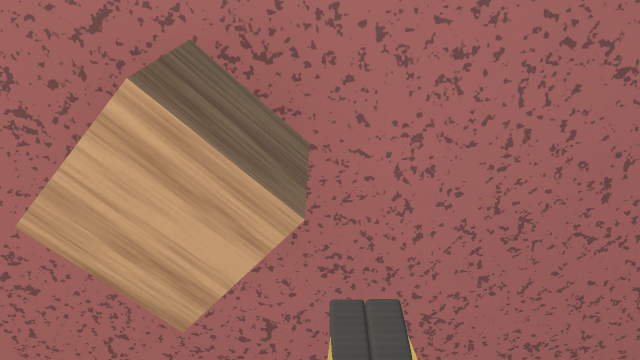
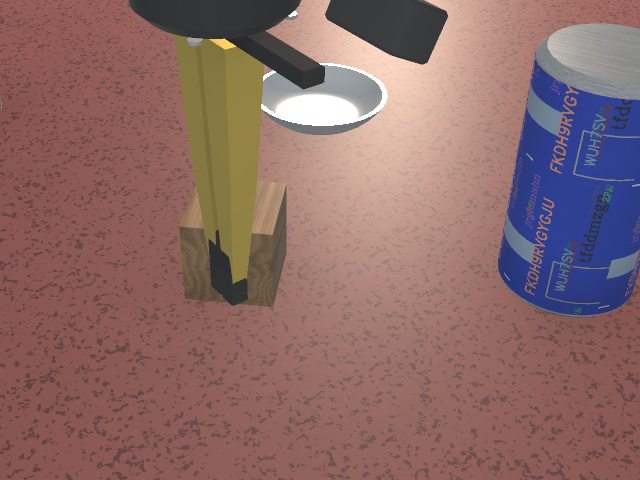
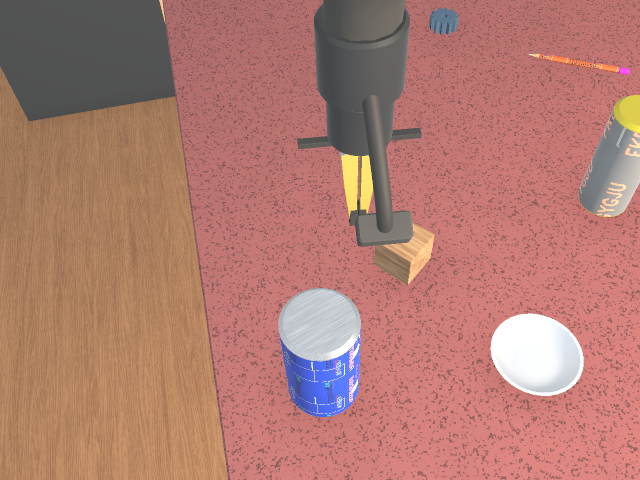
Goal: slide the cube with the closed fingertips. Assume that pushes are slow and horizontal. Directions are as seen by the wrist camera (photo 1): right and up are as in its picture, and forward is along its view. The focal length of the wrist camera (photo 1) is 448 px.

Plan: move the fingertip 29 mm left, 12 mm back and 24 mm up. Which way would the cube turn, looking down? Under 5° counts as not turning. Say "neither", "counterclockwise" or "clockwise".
counterclockwise

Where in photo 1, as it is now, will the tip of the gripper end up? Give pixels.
[242, 221]

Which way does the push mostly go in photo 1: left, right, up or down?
left

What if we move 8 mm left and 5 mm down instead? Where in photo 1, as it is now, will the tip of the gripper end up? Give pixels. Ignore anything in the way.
[334, 329]

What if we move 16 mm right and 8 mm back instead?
[435, 320]
